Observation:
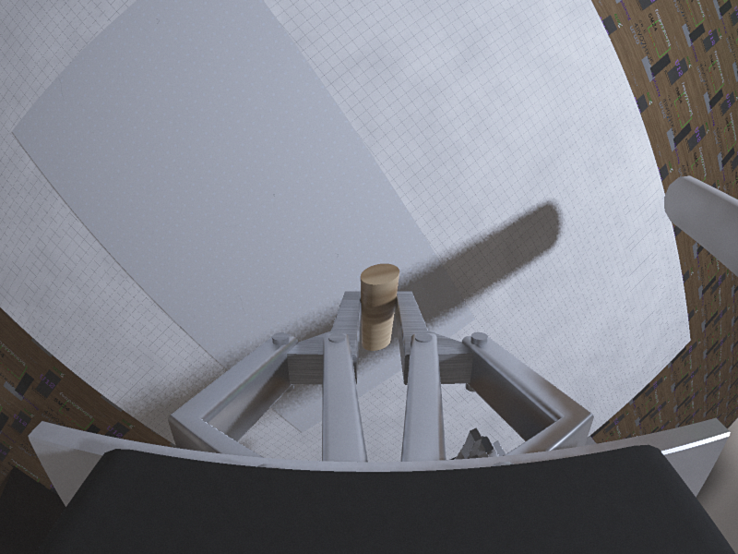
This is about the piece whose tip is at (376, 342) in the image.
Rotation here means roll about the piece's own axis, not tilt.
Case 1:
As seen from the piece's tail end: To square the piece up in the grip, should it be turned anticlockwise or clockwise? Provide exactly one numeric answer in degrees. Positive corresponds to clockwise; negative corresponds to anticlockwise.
+15
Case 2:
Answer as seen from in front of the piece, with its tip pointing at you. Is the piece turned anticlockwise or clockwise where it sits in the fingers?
Clockwise
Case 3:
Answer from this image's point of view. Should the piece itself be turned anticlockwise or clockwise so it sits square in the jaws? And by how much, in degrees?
15° clockwise
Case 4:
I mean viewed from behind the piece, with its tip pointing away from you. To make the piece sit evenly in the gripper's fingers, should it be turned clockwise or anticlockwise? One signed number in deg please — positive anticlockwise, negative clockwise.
-15
